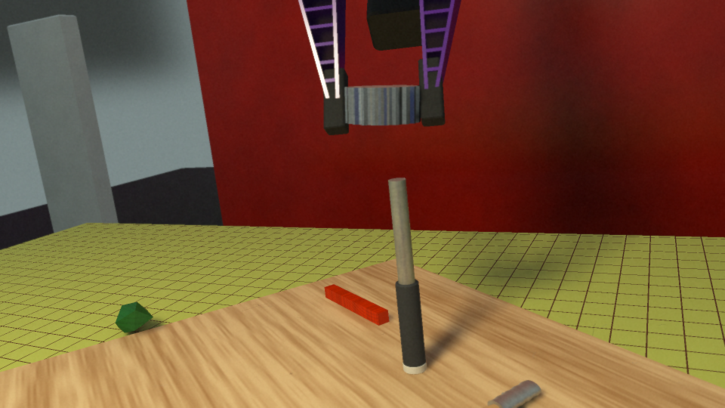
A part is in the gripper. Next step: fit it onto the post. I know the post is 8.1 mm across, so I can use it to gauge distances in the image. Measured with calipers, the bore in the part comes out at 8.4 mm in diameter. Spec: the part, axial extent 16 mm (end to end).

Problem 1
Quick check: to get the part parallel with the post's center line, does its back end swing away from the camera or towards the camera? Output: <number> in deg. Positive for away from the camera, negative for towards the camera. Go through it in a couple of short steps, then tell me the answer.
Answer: If it were straight, the part would be seen about 85° from end-on
It's seen about 85° from end-on
Its back end leans 85 - 85 = 0°
So: 0
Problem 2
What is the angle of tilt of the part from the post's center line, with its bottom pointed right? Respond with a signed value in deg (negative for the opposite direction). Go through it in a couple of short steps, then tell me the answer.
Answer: Bottom at (382, 121)
10 mm back along its center line: (382, 99)
If it were straight, that would be at (380, 99)
The difference has a component of 2.0 px right
At about 2.26 px/mm, that's 2.0 / 2.26 = 0.9 mm
Its back end leans asin(0.9 / 10) = 5° that way, so its bottom points left
So: -5
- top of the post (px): (397, 179)
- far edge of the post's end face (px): (396, 178)
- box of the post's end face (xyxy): [388, 177, 405, 181]
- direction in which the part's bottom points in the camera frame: [0.02, 0.97, 0.23]
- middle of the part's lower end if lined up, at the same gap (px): (391, 120)
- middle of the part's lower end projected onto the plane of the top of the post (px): (388, 181)
